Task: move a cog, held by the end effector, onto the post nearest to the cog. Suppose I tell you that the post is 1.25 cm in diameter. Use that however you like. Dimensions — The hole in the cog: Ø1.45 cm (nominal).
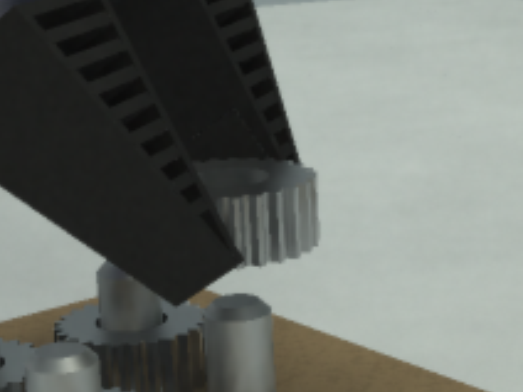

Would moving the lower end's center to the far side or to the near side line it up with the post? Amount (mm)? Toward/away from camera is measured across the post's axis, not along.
Near side, 0.1 mm
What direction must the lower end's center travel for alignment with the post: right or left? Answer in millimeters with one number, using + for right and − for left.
0.0
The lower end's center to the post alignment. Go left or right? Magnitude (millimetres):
0.0 mm
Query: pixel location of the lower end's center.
(233, 244)
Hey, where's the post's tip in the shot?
(236, 300)
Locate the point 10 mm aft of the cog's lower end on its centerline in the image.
(230, 190)
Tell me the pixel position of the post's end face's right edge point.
(260, 299)
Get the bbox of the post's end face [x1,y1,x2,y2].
[212, 293, 260, 308]
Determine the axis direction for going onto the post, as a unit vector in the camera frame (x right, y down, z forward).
[0.04, 0.96, 0.28]
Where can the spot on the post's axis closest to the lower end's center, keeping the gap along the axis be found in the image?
(233, 244)
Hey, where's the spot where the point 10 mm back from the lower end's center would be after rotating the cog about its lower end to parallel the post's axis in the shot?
(230, 190)
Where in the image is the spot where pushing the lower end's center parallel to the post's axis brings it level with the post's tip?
(236, 300)
